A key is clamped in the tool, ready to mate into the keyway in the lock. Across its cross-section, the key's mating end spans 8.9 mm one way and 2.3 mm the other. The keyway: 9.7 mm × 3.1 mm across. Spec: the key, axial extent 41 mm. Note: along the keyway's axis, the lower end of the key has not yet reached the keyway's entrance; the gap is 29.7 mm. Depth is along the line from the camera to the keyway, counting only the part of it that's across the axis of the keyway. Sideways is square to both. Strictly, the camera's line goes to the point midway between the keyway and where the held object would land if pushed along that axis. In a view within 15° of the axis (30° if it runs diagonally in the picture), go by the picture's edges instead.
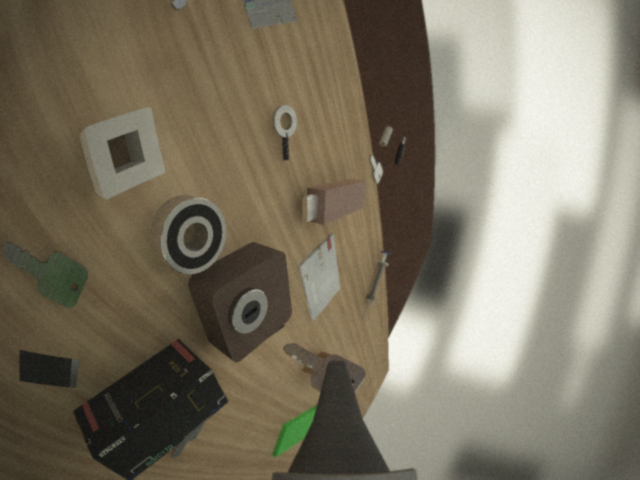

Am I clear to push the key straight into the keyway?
Not yet. Tilt the key's tail end 2 deg toward the top of the picture and 4 deg to the near side, pivoting on its tip. Move the key 7.2 mm toward the top of the picture. Then push it straight in.
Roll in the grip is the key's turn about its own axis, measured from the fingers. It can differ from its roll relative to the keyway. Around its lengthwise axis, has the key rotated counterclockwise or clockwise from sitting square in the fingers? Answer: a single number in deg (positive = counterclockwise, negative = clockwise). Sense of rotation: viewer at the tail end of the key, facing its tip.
0
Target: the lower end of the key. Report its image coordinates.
(284, 346)
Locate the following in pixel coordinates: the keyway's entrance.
(251, 312)
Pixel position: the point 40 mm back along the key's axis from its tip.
(355, 386)
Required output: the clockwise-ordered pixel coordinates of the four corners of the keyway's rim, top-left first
(244, 314), (256, 305), (257, 310), (245, 319)
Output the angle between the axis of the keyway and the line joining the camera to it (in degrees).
51 deg
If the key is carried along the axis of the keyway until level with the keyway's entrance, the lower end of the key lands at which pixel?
(244, 323)
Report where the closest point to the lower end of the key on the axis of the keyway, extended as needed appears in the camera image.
(291, 334)
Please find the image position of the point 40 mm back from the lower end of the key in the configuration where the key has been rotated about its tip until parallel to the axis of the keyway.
(355, 382)
